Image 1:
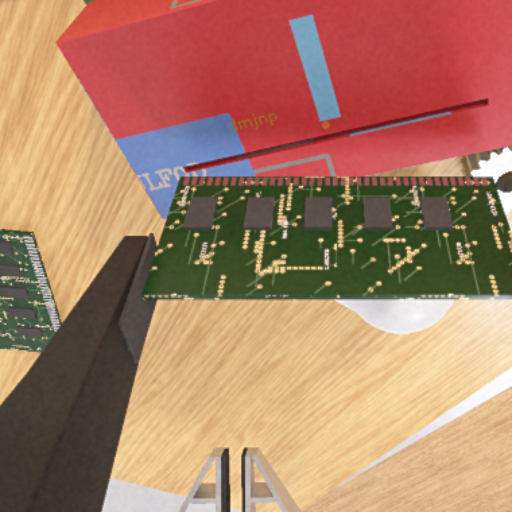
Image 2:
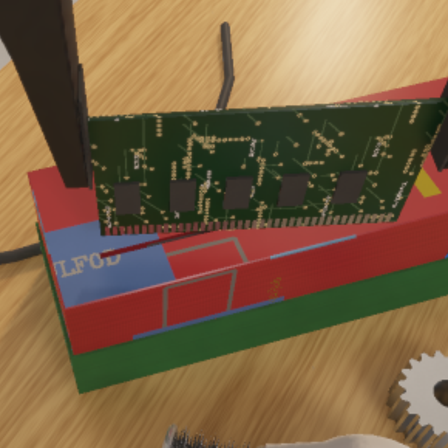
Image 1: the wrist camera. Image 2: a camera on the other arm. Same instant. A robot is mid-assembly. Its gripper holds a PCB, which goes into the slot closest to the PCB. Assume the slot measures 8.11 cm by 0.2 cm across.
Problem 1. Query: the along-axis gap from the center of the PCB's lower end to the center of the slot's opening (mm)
7.2
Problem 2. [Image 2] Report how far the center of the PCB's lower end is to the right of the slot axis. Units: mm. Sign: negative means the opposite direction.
3.7
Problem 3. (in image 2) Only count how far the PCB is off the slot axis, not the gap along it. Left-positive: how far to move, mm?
3.7 mm
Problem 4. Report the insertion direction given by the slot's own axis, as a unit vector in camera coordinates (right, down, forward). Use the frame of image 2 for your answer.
[0.04, 0.56, 0.83]
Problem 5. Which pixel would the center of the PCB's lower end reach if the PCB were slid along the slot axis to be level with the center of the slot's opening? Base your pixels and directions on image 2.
[244, 243]
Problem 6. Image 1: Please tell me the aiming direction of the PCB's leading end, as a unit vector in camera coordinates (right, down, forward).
[0.00, -0.70, 0.71]
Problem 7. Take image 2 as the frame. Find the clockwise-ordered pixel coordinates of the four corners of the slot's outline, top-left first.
[103, 252], [356, 190], [359, 195], [105, 257]
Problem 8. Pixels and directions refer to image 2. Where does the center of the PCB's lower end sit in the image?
[247, 227]
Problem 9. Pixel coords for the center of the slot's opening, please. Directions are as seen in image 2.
[234, 223]
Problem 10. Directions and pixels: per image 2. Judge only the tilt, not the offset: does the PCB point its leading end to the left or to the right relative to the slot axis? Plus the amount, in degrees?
0.2 degrees right
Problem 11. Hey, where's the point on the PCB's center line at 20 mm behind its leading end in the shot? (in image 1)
[336, 230]
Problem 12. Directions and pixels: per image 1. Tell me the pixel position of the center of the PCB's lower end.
[336, 178]
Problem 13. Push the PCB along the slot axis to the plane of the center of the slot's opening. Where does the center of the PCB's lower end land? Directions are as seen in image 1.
[336, 162]
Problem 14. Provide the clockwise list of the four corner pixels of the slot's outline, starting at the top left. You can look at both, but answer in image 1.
[187, 165], [482, 99], [482, 106], [191, 171]
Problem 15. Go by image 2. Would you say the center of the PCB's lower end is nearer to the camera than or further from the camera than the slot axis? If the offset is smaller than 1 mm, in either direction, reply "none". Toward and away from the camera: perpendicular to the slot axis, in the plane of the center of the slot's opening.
nearer
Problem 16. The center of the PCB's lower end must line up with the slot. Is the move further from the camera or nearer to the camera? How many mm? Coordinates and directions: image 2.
7.1 mm further
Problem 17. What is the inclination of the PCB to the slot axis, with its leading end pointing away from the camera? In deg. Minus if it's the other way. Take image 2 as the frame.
1.0
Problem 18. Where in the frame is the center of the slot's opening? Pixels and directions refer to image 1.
[329, 137]
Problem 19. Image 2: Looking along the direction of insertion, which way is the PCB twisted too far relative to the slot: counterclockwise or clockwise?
clockwise
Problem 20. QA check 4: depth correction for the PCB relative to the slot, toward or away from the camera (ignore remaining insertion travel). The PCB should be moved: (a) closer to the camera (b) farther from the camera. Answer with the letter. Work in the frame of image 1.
a
